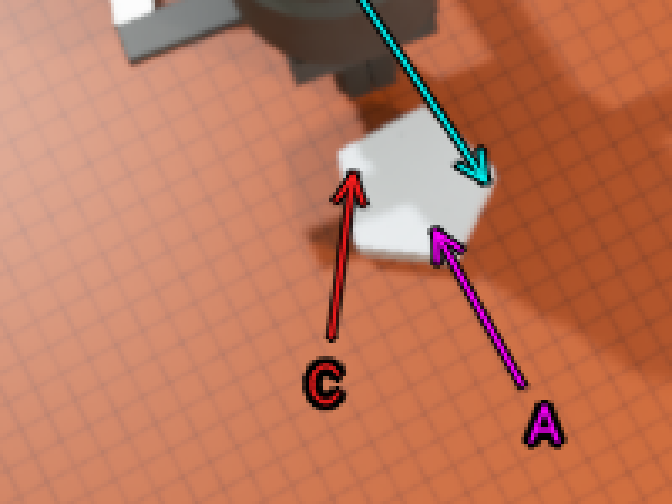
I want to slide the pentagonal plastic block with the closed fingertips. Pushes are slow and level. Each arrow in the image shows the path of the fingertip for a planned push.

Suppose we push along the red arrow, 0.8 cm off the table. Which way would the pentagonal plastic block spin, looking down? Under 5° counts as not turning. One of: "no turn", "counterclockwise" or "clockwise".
clockwise
